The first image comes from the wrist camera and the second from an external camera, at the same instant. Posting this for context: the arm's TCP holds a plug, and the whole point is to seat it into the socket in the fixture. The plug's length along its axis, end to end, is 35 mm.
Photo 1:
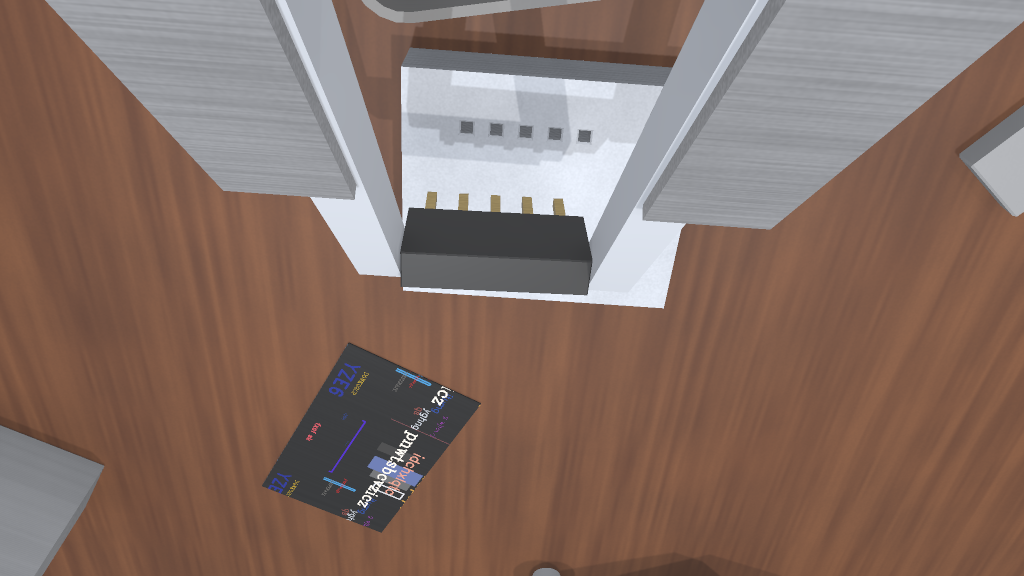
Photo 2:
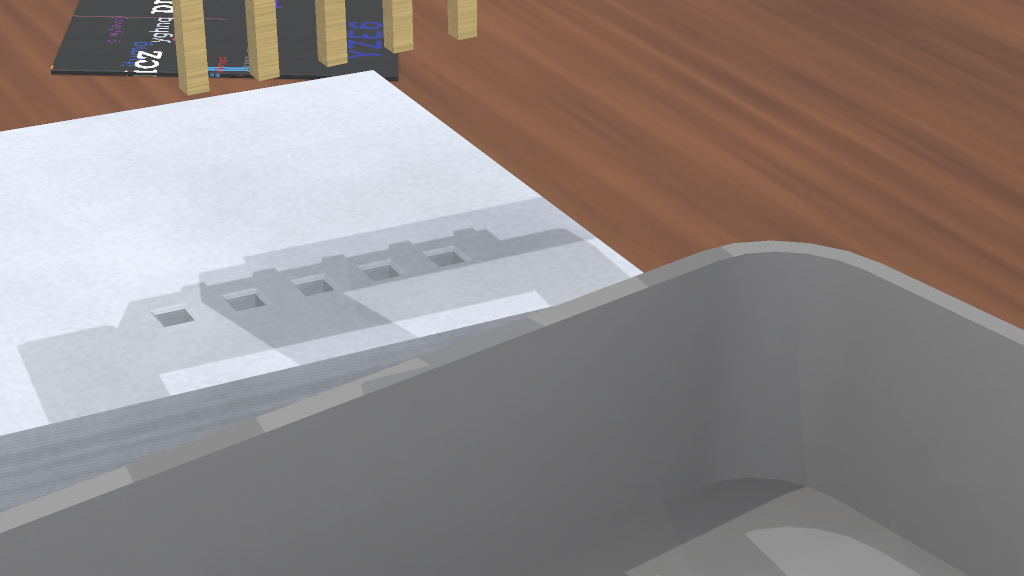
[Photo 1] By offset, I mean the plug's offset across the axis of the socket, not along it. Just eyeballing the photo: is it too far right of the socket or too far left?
It's too far left.
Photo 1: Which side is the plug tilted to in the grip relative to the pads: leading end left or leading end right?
left
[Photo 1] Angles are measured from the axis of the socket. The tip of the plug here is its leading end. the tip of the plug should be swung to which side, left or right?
right
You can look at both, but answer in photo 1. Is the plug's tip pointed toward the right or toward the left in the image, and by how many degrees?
Toward the left, 2°
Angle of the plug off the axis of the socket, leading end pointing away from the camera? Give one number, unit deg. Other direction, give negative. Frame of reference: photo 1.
-1
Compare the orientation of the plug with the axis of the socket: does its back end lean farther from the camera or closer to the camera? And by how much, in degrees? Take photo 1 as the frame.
farther, 1 degree
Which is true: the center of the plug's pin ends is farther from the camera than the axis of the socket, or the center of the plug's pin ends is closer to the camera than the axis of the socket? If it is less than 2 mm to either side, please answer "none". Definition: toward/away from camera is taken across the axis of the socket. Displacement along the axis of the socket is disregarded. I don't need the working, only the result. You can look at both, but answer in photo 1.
farther
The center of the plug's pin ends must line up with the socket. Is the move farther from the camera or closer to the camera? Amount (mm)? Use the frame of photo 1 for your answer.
closer, 10.2 mm
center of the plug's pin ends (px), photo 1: (495, 199)
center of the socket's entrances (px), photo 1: (525, 132)
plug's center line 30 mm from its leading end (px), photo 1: (495, 261)
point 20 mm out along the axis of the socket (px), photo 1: (525, 162)
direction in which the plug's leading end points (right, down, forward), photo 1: [-0.02, -0.56, 0.83]
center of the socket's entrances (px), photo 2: (315, 284)
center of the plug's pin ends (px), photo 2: (332, 61)
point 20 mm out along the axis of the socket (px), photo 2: (315, 111)
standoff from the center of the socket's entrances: 20.8 mm
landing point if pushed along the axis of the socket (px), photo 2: (332, 234)
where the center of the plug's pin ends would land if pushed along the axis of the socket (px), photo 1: (497, 166)
